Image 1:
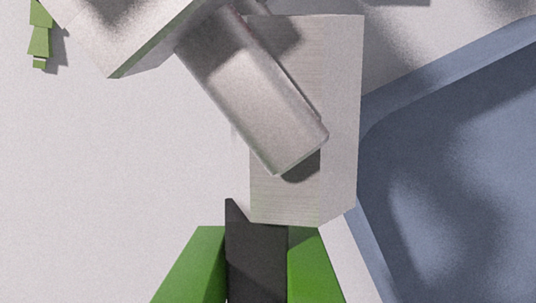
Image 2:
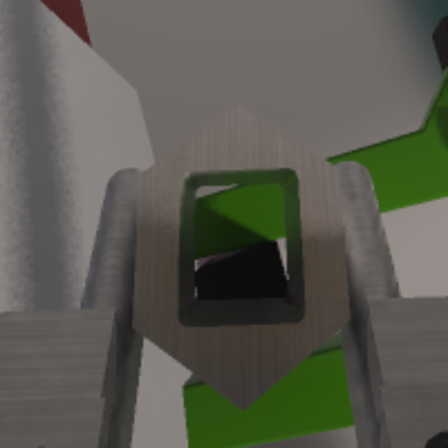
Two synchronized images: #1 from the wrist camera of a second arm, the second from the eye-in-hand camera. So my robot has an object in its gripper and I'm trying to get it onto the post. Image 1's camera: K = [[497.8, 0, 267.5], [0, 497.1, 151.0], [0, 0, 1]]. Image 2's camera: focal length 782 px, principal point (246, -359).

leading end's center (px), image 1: (292, 203)
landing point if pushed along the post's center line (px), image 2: (240, 240)
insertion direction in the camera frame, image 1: [0.00, 0.96, 0.28]
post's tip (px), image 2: (247, 309)
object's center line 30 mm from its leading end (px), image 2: (240, 243)
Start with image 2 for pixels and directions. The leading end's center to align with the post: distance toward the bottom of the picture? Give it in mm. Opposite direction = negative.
7.7
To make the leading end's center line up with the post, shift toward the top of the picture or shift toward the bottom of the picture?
down
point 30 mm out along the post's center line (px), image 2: (249, 330)
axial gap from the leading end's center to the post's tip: 1.3 mm
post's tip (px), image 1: (255, 208)
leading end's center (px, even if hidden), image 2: (240, 240)
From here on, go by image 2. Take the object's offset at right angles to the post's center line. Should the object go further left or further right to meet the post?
right
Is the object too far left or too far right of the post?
left
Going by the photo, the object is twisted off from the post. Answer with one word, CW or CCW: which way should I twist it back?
CCW
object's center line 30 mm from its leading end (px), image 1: (293, 56)
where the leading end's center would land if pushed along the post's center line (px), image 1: (292, 209)
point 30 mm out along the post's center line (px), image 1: (253, 63)
